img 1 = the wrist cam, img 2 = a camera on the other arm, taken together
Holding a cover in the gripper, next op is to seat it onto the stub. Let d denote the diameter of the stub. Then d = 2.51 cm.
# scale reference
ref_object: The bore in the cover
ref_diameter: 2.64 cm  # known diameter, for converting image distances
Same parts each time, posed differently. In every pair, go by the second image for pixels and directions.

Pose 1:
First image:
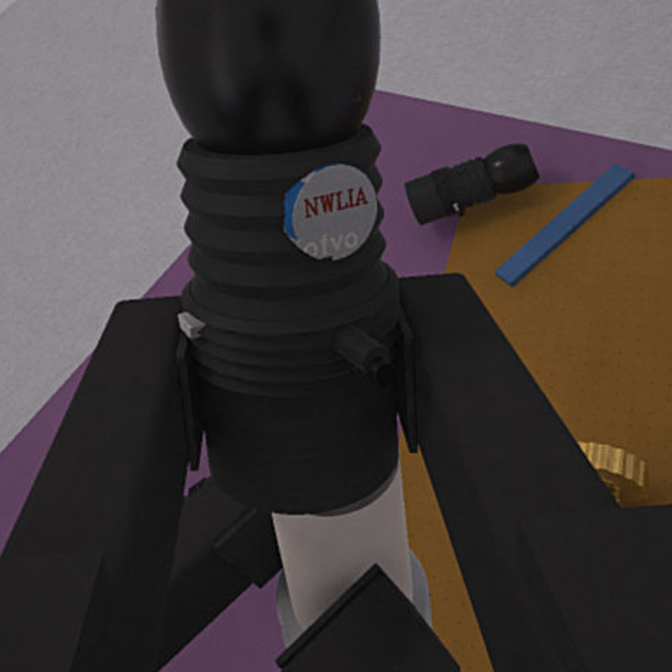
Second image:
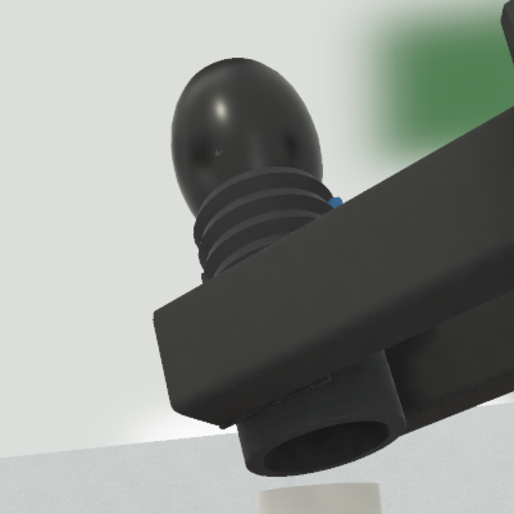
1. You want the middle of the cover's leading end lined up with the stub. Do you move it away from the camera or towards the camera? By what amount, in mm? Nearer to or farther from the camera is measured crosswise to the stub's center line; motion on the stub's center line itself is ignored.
away, 6 mm
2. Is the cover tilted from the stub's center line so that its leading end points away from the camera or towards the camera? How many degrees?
towards, 10°
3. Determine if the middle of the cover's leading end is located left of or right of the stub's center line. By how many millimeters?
right, 2 mm
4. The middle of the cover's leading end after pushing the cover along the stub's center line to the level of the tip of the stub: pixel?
[329, 486]

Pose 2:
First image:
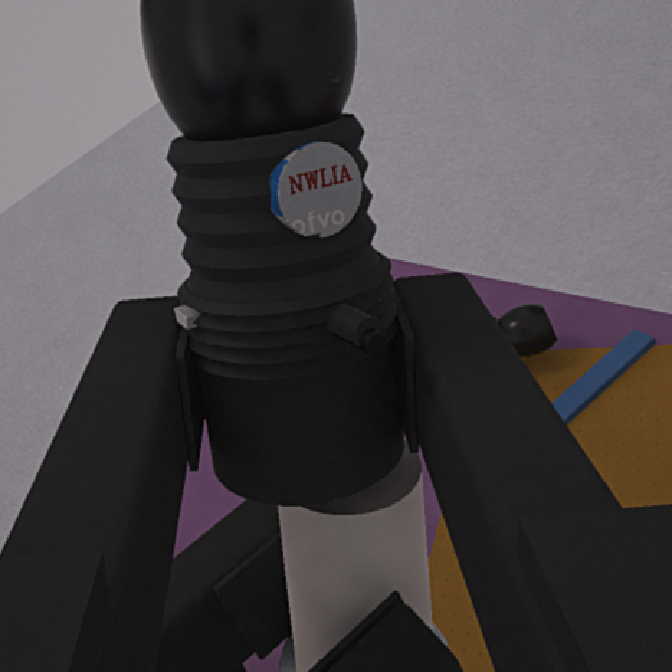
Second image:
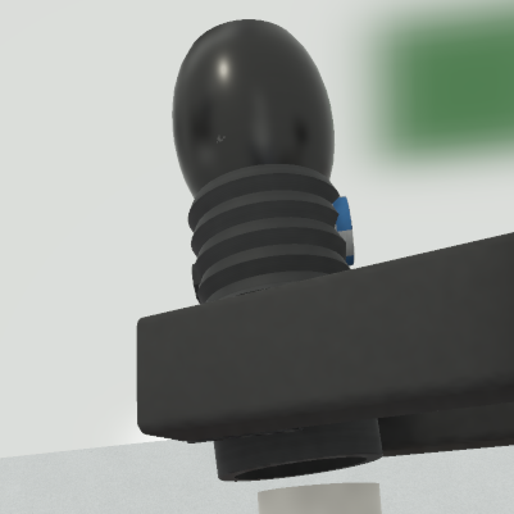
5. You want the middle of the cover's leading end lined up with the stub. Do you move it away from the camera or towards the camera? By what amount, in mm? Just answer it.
away, 5 mm
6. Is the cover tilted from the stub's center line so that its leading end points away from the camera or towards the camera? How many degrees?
0°
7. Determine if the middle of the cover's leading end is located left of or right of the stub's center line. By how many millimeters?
left, 3 mm
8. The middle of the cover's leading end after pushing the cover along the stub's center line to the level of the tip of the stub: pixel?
[302, 488]
